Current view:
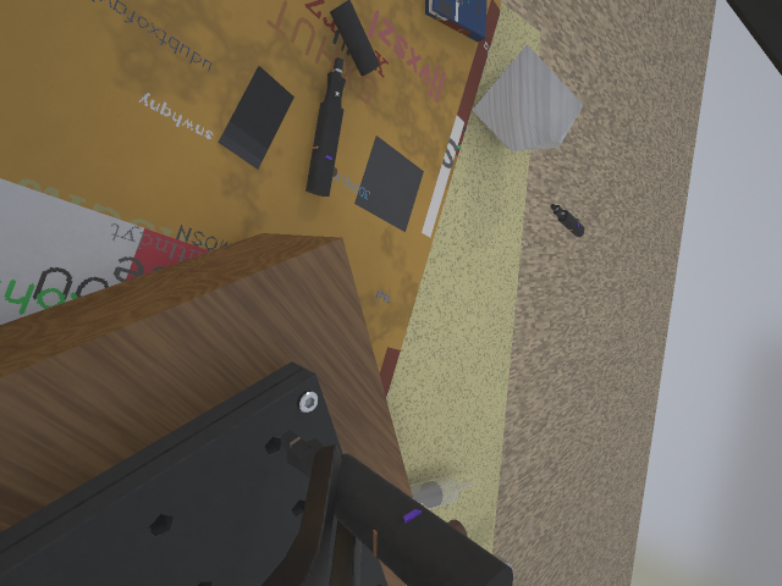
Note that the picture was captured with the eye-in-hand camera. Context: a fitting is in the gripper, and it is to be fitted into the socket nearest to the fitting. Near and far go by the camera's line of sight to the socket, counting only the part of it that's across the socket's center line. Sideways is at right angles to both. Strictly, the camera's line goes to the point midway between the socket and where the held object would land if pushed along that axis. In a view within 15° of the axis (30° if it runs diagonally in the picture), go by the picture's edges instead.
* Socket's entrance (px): (273, 445)
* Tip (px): (287, 438)
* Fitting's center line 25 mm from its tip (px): (342, 482)
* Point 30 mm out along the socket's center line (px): (337, 503)
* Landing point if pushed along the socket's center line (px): (275, 428)

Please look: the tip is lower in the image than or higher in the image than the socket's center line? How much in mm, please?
3.5 mm higher

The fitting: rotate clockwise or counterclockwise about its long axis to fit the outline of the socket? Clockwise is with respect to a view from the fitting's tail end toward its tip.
Counterclockwise

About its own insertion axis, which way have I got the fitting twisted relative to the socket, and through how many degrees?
Clockwise, through 18 degrees.

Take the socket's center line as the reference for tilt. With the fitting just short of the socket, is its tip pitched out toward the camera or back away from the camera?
Back away from the camera

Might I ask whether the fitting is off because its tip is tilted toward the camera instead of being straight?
No
